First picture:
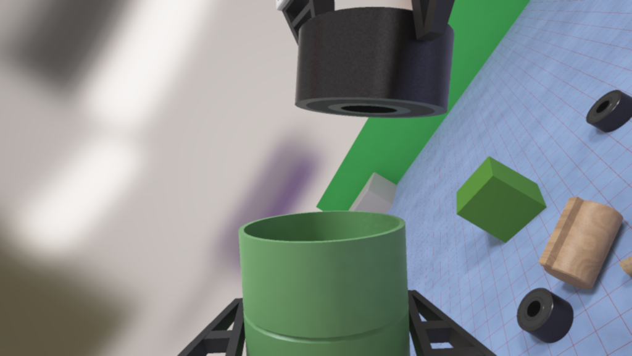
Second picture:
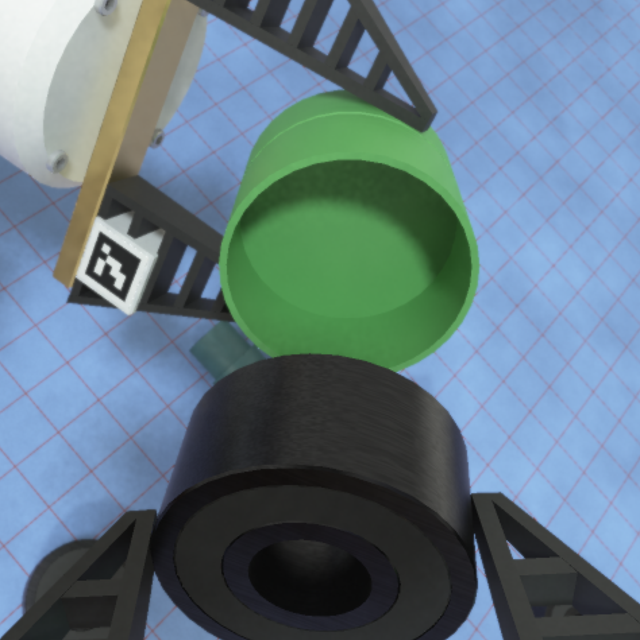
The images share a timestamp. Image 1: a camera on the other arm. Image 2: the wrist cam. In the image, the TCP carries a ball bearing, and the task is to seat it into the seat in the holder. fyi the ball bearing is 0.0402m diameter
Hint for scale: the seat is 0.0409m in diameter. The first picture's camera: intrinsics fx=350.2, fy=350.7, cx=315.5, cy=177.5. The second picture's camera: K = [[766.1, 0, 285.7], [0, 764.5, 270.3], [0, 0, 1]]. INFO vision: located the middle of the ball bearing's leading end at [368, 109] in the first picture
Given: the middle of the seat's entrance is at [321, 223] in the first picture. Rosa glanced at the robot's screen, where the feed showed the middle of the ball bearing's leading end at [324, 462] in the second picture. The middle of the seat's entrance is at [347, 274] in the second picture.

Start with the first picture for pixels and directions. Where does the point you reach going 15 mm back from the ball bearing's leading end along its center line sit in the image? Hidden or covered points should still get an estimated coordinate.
[372, 53]
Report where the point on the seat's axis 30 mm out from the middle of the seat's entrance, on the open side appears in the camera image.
[315, 109]
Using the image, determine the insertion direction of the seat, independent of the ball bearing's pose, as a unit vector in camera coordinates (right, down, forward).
[0.05, 1.00, 0.05]
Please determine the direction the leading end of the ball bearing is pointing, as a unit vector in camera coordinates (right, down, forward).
[-0.06, 1.00, 0.08]
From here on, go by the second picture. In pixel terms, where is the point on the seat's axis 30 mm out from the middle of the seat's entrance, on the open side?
[348, 382]
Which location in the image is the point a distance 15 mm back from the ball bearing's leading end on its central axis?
[312, 551]
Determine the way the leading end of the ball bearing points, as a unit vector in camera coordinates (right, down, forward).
[0.13, -0.55, 0.82]
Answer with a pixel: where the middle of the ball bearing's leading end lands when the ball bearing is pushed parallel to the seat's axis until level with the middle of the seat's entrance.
[328, 345]
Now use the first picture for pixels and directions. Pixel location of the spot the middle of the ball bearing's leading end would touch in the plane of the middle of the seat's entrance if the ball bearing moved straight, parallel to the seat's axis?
[373, 218]
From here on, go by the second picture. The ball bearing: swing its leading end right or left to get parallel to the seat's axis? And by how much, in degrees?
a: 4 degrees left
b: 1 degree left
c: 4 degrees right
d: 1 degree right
a
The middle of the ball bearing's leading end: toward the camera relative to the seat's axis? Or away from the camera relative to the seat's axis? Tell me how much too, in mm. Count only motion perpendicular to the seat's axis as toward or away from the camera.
Away, 14 mm
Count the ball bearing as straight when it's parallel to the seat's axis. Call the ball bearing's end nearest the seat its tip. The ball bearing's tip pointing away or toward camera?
toward
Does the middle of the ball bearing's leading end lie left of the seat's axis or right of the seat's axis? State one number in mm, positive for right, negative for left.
-3
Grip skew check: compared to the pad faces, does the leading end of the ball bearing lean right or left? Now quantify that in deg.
Right, 9 degrees
